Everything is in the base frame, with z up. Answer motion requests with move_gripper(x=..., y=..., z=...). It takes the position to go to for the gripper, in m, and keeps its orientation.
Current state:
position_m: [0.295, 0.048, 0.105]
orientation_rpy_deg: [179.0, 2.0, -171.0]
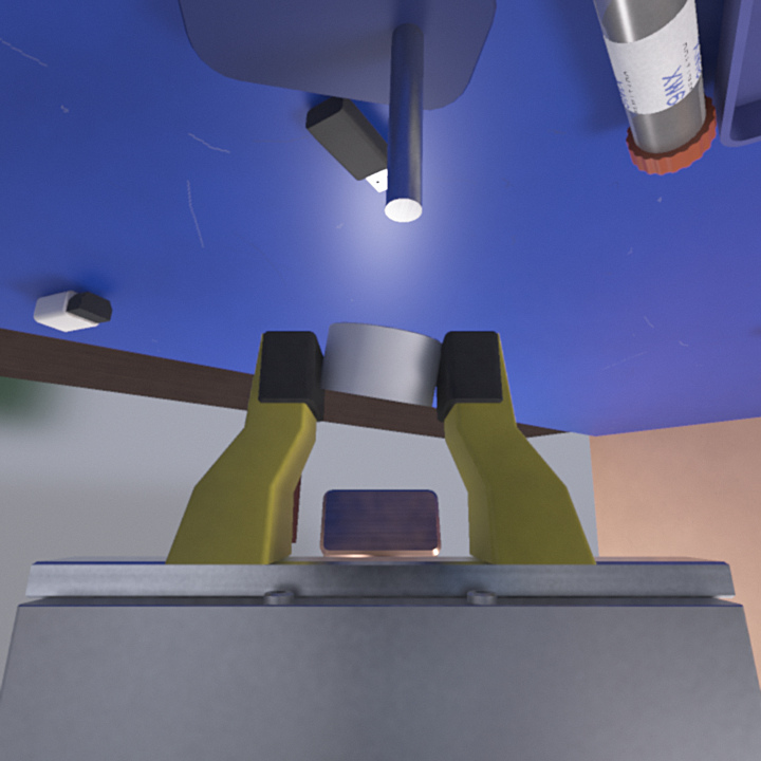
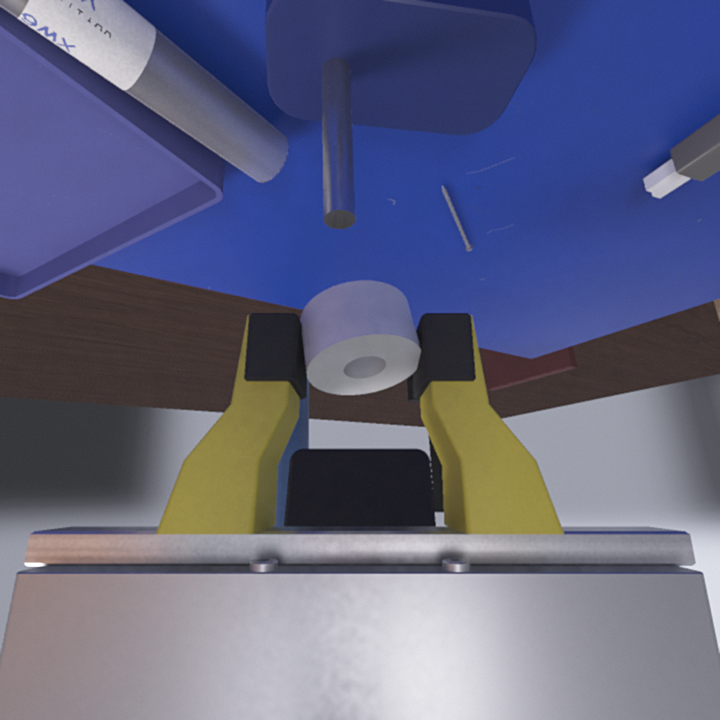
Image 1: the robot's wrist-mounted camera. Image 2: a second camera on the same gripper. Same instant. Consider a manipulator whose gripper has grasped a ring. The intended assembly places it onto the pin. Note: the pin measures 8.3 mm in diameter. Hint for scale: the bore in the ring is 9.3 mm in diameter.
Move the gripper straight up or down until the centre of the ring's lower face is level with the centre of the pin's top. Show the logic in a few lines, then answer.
Now at [0.295, 0.048, 0.105]
Move by [0.000, 0.000, -0.029]
x: 0.295 + 0.000 = 0.295
y: 0.048 + 0.000 = 0.048
z: 0.105 - 0.029 = 0.076
So: move_gripper(x=0.295, y=0.048, z=0.076)
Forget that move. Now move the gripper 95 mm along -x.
move_gripper(x=0.200, y=0.048, z=0.105)
